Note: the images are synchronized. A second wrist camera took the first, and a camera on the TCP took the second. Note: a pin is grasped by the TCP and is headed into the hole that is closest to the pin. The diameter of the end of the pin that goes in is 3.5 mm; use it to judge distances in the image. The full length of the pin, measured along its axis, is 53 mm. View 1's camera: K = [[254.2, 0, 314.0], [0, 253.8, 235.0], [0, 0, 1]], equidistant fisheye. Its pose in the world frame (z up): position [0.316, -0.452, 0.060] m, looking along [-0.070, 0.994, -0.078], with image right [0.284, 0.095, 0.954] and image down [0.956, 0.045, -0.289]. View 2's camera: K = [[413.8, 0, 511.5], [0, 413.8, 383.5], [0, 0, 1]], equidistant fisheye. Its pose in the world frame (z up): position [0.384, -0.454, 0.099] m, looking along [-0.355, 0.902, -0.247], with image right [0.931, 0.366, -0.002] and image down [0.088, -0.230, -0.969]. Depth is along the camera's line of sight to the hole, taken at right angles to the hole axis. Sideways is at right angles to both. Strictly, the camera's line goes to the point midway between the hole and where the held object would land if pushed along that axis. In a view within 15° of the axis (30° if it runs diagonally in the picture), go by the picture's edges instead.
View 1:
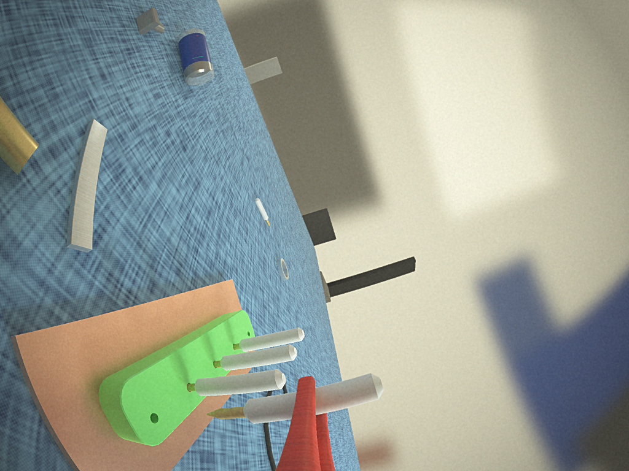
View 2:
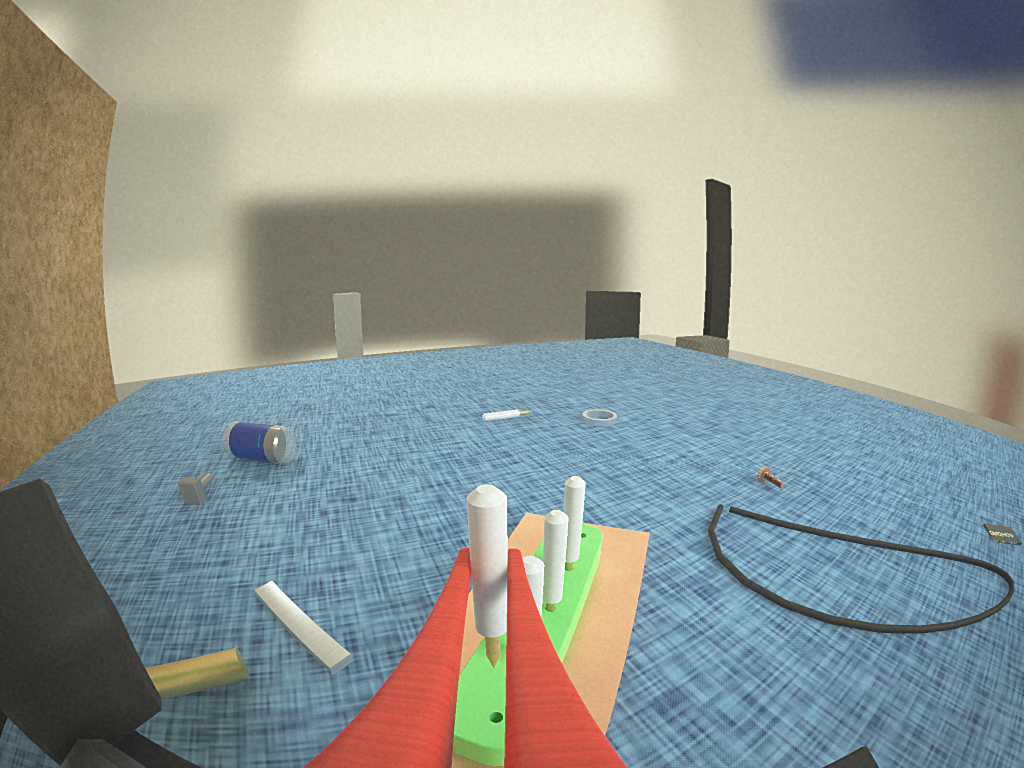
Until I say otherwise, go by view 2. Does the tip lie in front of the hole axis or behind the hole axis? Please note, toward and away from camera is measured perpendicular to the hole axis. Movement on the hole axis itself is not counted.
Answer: behind
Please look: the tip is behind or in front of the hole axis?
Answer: behind
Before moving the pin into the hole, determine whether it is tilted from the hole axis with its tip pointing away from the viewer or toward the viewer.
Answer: toward
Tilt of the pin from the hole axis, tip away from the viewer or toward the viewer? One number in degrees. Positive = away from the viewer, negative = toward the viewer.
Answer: -2
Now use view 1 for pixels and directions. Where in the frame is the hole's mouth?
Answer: [154, 418]
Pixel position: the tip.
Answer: [207, 414]
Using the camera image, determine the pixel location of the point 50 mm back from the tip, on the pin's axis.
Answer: [369, 387]
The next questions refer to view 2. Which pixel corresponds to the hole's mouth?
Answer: [496, 717]
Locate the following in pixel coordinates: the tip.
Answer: [493, 666]
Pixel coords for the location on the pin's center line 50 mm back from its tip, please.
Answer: [486, 504]
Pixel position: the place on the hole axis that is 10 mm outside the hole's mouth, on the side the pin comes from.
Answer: [495, 700]
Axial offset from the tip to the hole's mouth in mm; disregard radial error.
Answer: 23.0 mm
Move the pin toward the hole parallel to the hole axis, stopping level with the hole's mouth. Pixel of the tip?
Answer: [496, 709]
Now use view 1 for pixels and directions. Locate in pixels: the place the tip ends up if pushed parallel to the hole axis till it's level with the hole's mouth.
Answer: [157, 411]
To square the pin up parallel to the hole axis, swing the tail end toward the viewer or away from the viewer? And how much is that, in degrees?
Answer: toward, 1 deg
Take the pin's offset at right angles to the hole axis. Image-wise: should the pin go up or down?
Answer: Down
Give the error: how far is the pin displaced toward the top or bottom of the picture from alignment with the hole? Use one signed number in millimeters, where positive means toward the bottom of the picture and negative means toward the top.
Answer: -2.5 mm
